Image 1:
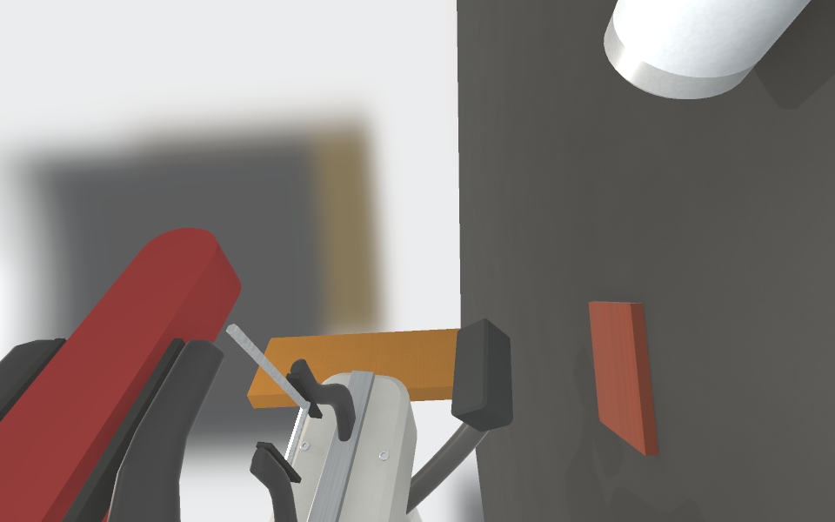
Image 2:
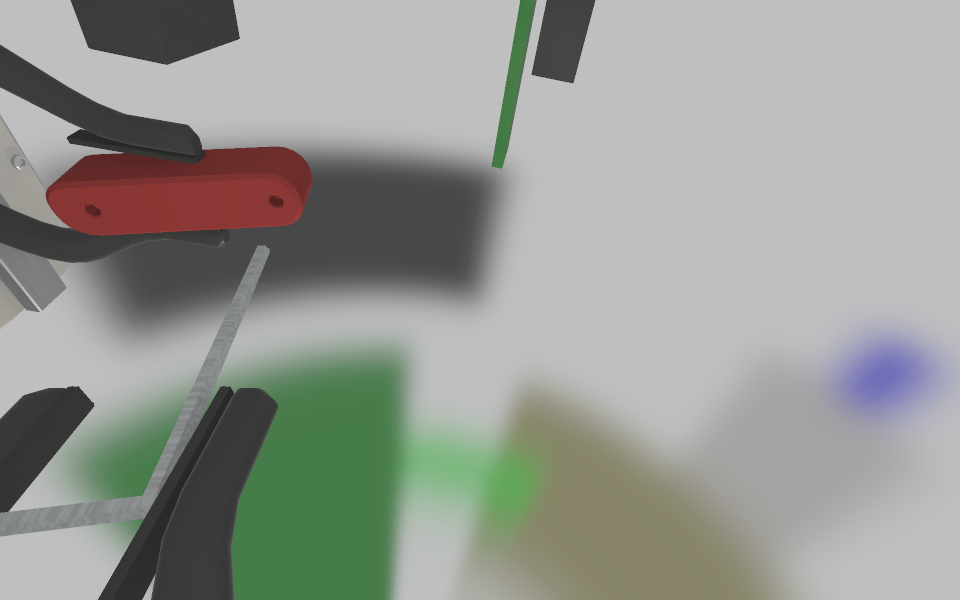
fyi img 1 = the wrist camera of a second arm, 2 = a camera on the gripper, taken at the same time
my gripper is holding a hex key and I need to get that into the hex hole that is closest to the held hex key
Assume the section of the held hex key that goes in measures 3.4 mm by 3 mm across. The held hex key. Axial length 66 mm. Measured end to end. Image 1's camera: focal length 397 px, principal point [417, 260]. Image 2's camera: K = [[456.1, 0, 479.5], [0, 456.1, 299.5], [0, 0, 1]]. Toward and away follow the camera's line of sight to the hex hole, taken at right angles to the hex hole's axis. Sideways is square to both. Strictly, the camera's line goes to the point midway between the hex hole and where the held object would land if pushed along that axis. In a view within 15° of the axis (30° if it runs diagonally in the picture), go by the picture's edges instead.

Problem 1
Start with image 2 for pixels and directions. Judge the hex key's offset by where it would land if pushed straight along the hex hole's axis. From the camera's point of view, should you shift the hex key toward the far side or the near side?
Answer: The near side
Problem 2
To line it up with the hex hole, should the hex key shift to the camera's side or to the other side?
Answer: the camera's side
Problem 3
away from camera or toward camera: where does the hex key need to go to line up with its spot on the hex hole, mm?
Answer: toward camera, 1.6 mm
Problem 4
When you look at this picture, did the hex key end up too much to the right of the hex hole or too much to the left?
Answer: right
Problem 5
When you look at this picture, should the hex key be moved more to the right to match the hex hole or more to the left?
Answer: left
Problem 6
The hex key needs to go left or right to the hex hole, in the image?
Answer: Left
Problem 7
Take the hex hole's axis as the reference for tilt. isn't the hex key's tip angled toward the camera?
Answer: no
